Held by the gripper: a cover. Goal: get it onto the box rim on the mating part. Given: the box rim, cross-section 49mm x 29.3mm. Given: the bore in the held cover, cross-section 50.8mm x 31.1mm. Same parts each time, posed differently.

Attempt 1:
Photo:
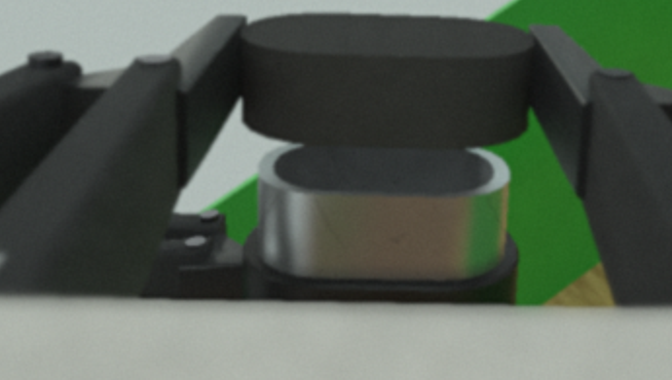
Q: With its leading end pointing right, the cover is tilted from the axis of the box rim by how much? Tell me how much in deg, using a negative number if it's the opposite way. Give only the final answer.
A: 0.0
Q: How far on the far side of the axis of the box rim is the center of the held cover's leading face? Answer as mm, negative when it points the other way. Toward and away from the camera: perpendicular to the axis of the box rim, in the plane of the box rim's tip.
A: 0.0

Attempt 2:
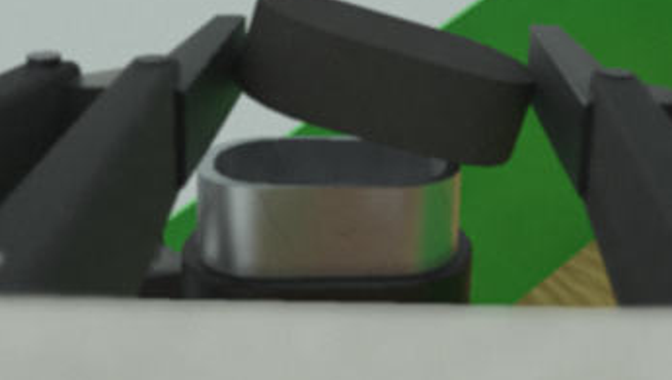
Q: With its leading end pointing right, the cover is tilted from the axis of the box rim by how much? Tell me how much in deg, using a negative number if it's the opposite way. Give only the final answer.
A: -15.6
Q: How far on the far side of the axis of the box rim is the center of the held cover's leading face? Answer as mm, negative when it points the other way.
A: 5.6

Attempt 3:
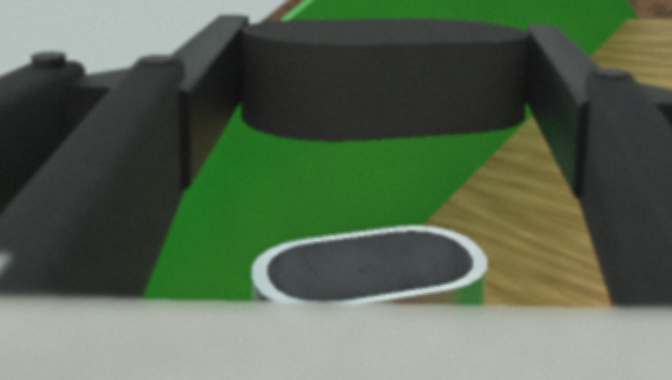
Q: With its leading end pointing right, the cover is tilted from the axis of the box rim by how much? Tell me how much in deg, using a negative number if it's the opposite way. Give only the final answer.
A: -0.2
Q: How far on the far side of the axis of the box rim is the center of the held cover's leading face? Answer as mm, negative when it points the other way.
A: -6.0

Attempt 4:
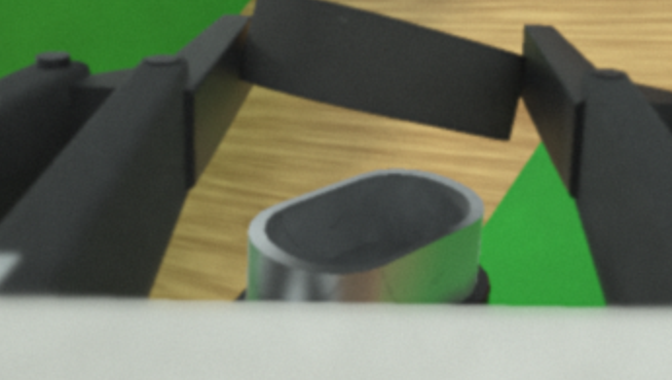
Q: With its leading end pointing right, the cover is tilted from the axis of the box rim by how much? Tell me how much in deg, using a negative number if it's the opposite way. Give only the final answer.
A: -9.6
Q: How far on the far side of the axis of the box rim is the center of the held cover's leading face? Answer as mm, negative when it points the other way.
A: 5.8

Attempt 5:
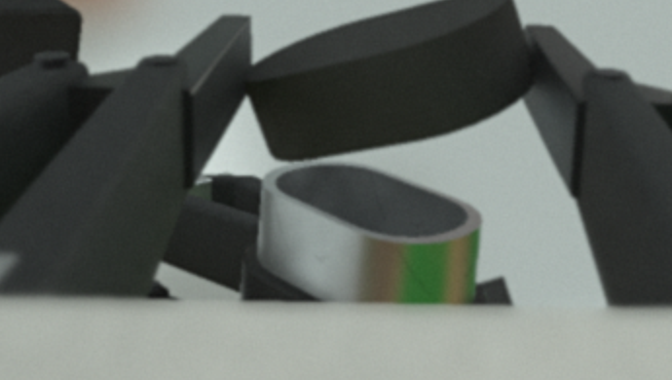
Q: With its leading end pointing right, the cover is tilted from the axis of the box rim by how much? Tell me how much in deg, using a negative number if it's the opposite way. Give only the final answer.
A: 23.6
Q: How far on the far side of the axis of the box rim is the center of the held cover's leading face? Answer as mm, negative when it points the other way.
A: -5.0

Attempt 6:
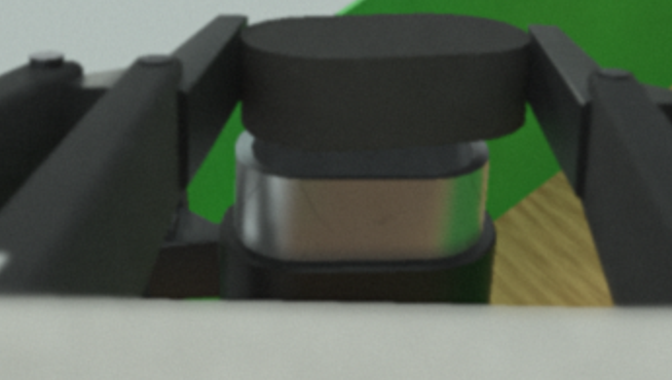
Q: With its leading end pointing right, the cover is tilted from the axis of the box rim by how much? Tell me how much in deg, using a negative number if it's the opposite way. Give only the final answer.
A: 1.3
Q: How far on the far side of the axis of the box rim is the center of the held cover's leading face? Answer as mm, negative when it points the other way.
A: 0.4

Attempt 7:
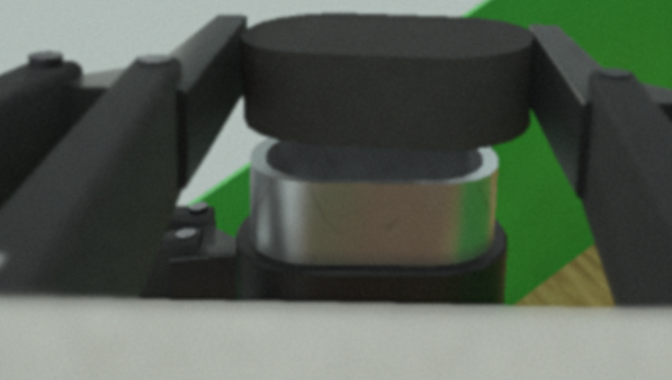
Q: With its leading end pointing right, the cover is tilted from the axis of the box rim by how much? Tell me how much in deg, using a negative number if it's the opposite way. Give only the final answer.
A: 2.1
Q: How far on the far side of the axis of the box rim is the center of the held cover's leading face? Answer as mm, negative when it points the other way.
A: -3.2

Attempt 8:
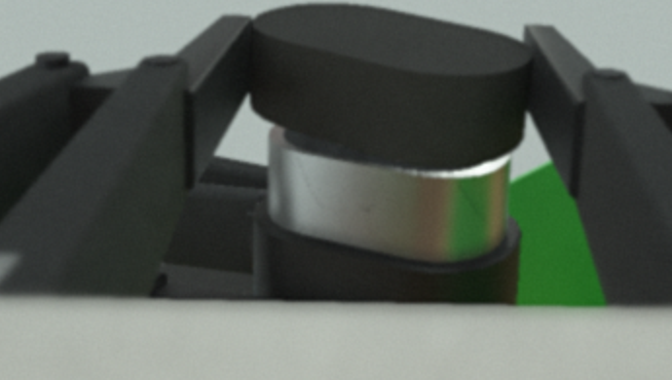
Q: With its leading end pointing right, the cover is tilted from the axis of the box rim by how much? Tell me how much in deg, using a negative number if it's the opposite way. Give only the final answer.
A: -2.2
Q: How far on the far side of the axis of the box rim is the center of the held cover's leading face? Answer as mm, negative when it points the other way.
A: -2.4
